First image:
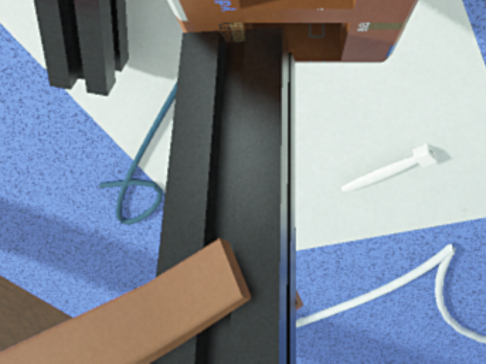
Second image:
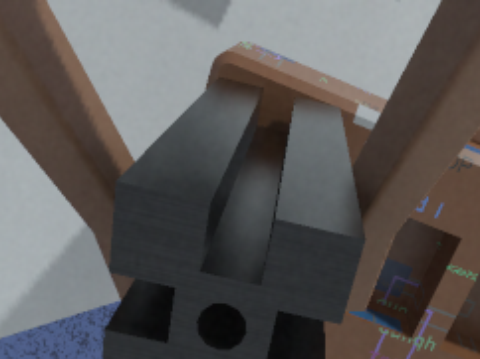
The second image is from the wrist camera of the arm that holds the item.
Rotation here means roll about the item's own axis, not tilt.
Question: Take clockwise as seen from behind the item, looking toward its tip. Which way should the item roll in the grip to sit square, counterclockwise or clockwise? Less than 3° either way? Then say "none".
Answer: Counterclockwise
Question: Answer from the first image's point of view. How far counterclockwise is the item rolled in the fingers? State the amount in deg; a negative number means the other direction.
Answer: -11
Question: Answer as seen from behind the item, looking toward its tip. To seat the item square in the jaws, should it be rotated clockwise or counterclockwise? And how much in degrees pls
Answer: 11° counterclockwise
